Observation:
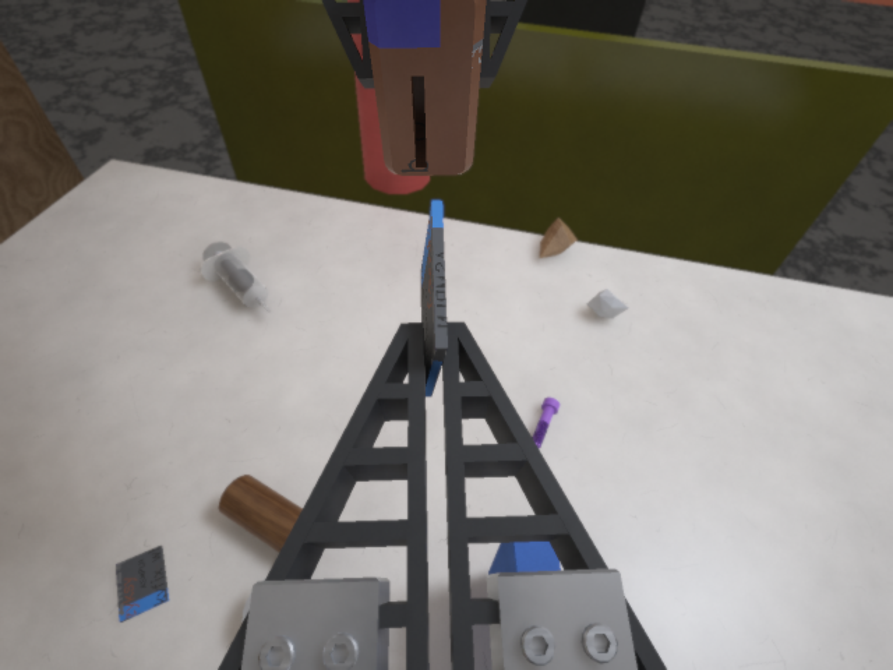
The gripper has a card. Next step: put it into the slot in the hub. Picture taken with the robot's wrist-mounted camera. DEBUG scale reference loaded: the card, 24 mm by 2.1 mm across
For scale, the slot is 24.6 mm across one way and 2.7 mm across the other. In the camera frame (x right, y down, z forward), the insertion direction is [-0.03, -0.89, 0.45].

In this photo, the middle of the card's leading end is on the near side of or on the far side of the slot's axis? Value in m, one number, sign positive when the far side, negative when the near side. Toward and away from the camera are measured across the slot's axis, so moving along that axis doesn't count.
+0.0070
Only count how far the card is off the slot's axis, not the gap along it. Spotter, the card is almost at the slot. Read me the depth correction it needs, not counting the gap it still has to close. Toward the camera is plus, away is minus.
+7.0 mm
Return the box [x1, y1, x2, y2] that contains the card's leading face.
[420, 199, 442, 270]
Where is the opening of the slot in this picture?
(419, 126)
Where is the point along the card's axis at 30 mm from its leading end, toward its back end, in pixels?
(433, 366)
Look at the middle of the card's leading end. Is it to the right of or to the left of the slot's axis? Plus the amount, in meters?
right, 0.0020 m
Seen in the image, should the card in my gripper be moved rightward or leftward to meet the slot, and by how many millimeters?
Leftward, 2.0 mm
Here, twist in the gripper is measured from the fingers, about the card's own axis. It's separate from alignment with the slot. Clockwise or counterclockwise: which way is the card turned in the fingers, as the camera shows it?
clockwise
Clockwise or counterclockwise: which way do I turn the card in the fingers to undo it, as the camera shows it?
counterclockwise
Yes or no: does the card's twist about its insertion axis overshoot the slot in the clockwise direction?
Yes
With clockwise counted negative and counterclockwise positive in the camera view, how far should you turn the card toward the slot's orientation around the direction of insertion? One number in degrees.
+7°
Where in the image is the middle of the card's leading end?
(430, 238)
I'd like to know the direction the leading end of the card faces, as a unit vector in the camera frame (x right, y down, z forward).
[-0.03, -0.89, 0.45]
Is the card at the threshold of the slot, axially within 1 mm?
no
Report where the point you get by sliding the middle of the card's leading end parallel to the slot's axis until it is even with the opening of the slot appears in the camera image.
(428, 150)
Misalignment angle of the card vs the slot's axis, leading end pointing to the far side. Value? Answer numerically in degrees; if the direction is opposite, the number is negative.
0
